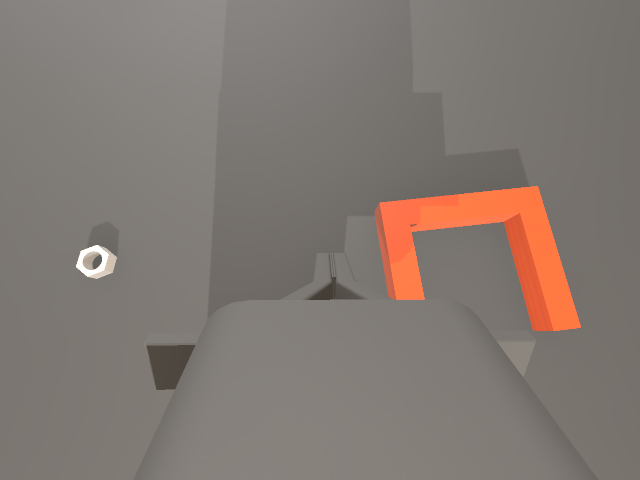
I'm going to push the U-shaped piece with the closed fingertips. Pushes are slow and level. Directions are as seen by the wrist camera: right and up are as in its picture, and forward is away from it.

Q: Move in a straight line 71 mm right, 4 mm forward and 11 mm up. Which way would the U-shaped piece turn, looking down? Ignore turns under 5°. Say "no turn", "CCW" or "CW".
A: no turn

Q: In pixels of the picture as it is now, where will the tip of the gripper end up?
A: (454, 246)

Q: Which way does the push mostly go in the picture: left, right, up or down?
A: right
